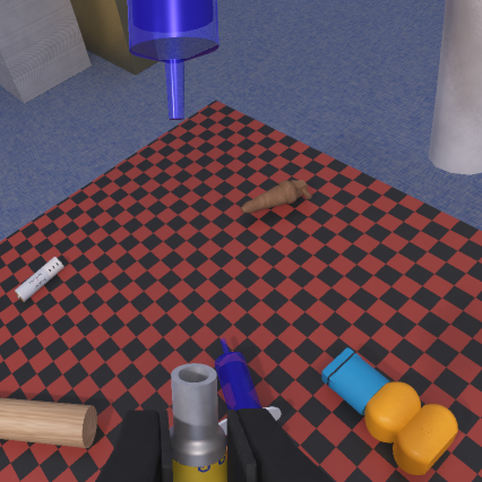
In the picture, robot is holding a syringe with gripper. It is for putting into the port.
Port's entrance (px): x=193, y=374
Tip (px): x=176, y=119
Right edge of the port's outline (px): x=209, y=374
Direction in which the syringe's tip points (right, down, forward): [0.04, 1.00, 0.04]
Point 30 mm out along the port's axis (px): x=189, y=269

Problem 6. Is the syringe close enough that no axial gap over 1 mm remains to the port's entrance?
No
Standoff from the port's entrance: 69.9 mm
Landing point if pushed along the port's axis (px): x=187, y=373
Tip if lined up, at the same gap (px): x=183, y=118

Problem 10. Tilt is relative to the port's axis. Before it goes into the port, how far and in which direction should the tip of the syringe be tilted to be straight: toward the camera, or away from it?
7° away from the camera

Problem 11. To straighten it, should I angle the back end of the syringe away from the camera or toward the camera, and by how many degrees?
Toward the camera, 7 degrees

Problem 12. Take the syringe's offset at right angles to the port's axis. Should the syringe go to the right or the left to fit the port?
It should go to the right.

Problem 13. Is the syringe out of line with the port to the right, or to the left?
left
